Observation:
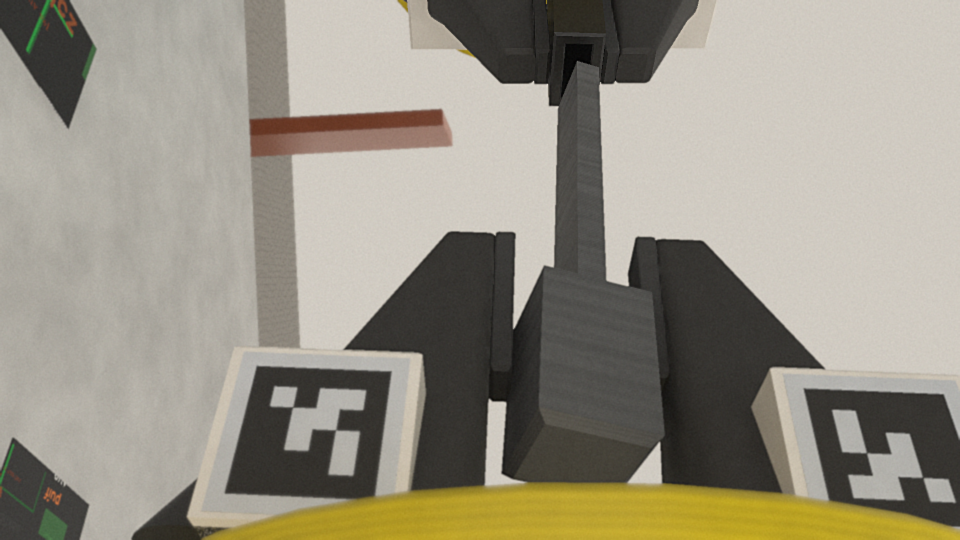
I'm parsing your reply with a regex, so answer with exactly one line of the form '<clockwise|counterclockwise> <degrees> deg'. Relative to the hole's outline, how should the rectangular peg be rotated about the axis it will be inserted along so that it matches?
counterclockwise 15 deg
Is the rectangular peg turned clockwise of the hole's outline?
Yes.
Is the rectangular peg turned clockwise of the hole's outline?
Yes.
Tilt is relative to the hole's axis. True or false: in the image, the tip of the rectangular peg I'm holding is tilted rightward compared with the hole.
True
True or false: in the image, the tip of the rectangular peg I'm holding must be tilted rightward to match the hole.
False
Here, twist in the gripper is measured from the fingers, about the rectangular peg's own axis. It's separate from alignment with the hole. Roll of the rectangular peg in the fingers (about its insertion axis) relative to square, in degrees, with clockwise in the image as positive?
15°
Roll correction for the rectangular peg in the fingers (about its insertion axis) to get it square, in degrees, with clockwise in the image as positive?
-15°
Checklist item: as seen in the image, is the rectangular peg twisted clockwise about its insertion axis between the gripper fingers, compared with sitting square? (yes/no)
Yes
